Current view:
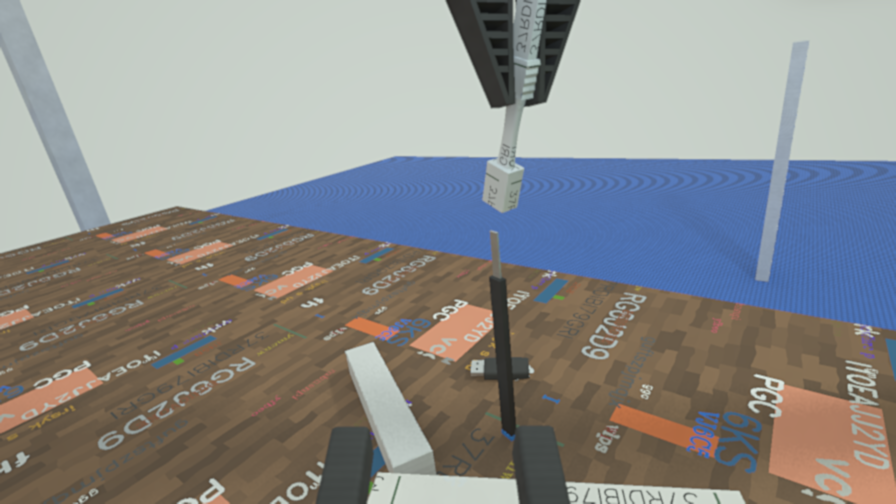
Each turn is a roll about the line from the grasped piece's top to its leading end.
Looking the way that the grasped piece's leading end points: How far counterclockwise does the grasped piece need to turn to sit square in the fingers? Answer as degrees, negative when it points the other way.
-20
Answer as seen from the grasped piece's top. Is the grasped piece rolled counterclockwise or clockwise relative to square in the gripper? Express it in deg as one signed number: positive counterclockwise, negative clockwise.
+20
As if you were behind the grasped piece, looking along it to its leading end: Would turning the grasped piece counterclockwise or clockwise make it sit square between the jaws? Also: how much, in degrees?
20° clockwise
